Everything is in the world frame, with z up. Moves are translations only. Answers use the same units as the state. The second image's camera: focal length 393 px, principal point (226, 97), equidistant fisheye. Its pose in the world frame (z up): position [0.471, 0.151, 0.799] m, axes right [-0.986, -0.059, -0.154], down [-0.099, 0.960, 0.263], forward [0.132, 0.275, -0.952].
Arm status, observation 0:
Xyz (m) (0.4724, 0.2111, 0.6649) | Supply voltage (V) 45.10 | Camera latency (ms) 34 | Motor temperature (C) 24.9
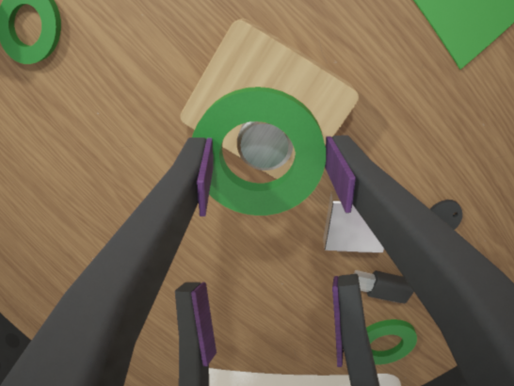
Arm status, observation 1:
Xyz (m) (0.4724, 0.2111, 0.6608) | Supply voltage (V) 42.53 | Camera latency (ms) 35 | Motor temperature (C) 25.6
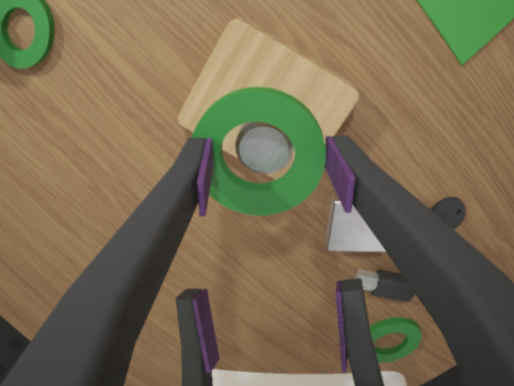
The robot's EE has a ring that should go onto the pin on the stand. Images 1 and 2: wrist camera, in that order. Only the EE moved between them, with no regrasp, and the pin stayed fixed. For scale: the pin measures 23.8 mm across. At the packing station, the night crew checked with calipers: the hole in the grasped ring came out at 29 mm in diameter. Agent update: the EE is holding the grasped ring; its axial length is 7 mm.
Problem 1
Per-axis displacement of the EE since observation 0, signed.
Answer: (0.0000, 0.0000, -0.0041)
